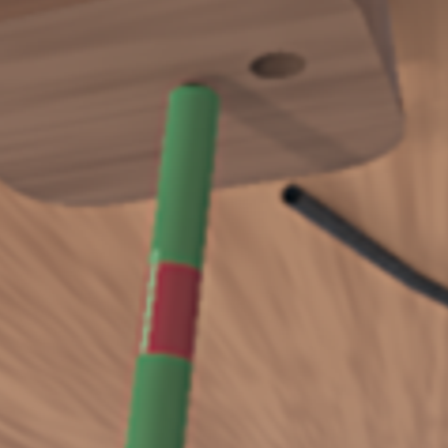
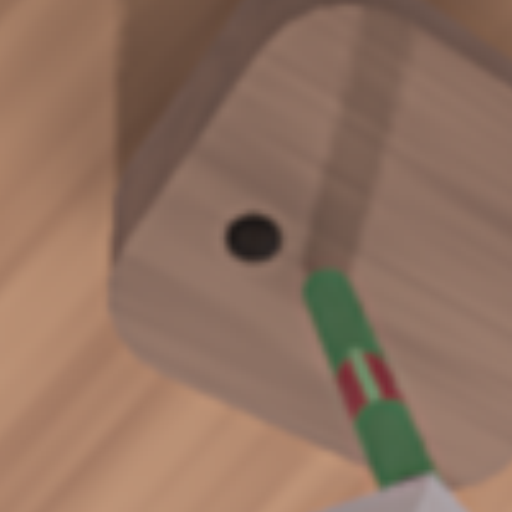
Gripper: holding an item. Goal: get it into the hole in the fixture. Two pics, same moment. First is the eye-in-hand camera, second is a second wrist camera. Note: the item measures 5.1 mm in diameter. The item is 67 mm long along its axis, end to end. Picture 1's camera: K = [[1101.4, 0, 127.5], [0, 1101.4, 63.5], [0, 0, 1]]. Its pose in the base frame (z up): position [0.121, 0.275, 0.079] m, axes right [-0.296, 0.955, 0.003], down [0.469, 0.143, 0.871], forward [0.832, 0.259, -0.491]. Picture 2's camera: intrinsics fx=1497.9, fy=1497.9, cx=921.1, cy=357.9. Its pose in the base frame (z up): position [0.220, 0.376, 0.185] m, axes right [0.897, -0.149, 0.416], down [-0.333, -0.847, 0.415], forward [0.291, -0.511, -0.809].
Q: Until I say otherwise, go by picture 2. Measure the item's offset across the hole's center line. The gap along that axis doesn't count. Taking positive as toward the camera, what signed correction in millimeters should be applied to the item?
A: +6.0 mm
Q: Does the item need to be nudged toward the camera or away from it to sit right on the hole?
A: Toward it
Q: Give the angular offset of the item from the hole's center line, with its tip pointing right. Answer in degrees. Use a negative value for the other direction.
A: -4
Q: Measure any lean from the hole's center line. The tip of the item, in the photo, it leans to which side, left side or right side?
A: left
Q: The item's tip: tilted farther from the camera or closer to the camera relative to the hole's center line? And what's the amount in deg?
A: 6° closer
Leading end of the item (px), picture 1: [196, 92]
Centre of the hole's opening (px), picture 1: [277, 65]
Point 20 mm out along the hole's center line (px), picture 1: [293, 259]
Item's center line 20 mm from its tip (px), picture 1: [173, 284]
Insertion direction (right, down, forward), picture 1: [0.00, -0.87, 0.49]
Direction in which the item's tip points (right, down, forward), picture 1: [0.13, -0.87, 0.47]
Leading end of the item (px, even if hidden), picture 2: [325, 287]
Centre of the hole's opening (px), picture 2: [253, 238]
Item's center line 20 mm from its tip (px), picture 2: [366, 383]
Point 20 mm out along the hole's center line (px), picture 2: [265, 314]
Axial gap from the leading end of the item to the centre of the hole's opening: 1.6 mm
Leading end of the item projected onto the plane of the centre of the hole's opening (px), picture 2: [324, 281]
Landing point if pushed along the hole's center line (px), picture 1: [195, 78]
